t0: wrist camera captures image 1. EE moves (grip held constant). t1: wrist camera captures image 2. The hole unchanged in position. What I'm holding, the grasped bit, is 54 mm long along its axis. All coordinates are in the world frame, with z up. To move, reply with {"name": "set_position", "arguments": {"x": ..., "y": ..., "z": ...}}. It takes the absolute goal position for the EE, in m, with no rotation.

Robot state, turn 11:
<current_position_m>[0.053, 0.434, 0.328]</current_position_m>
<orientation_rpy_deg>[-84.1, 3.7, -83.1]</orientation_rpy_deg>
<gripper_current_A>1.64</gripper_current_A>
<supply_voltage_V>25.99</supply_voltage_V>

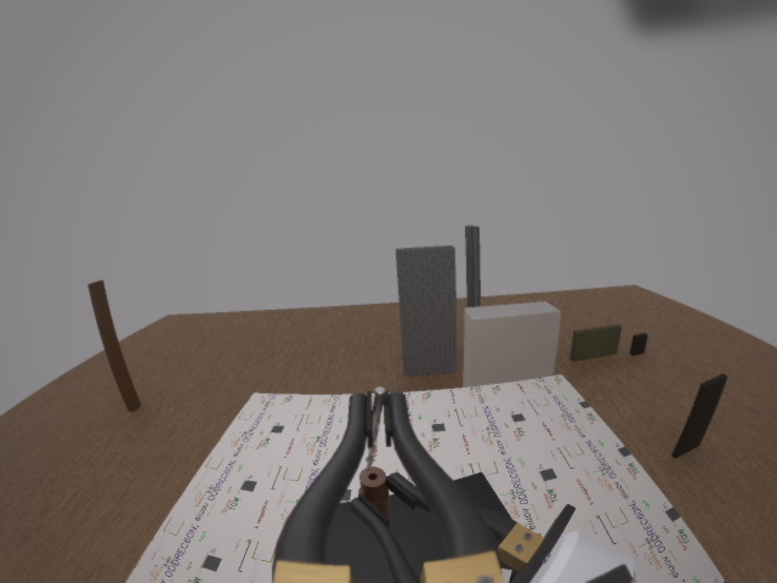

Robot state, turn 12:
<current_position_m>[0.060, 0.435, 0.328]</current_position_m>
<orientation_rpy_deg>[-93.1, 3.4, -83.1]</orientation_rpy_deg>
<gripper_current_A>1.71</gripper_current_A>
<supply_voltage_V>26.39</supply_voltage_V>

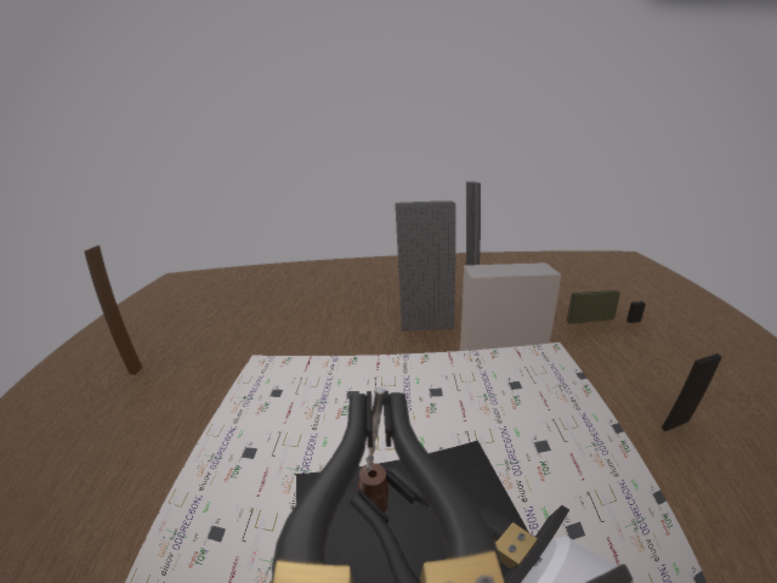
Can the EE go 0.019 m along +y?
{"name": "set_position", "arguments": {"x": 0.060, "y": 0.454, "z": 0.328}}
